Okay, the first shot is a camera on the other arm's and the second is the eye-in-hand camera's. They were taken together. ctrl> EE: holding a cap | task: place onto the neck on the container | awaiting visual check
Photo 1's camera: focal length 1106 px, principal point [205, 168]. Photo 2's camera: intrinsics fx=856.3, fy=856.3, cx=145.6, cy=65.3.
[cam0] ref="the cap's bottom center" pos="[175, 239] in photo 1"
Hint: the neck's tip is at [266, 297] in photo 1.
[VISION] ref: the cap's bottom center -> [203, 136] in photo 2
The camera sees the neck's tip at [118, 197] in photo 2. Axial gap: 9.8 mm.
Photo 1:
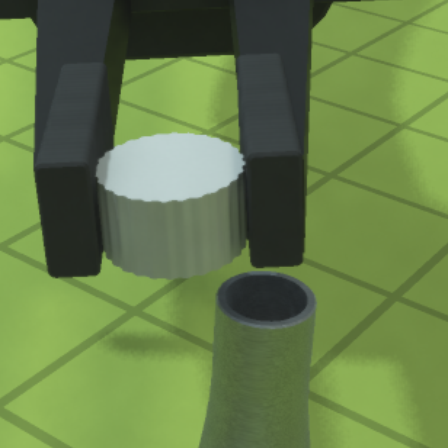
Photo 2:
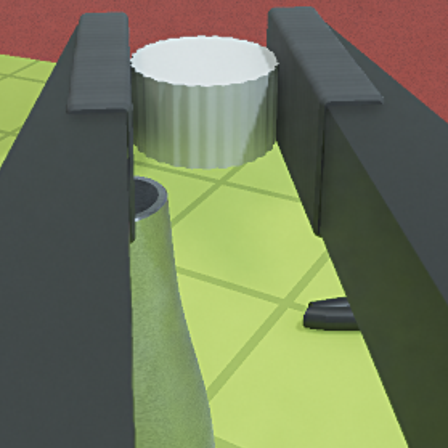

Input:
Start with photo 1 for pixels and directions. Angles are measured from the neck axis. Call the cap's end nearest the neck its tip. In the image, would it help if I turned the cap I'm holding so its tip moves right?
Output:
No
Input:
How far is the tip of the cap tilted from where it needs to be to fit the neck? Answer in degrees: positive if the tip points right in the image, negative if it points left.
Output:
+5°
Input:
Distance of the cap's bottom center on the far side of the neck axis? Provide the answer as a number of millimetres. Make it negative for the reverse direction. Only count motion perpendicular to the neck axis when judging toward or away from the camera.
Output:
0.3
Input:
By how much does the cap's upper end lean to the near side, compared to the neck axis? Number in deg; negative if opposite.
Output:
0
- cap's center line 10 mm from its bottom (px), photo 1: [171, 183]
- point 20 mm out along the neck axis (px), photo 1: [274, 188]
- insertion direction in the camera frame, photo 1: [-0.04, 0.89, 0.46]
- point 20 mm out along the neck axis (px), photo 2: [103, 85]
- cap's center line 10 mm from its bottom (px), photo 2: [203, 78]
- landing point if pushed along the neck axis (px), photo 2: [208, 191]
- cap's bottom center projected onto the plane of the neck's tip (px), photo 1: [173, 291]
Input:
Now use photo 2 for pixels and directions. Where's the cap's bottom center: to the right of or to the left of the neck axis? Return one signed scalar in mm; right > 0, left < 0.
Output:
14.8
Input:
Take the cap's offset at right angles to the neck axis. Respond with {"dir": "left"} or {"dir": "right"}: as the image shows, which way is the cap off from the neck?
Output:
{"dir": "right"}
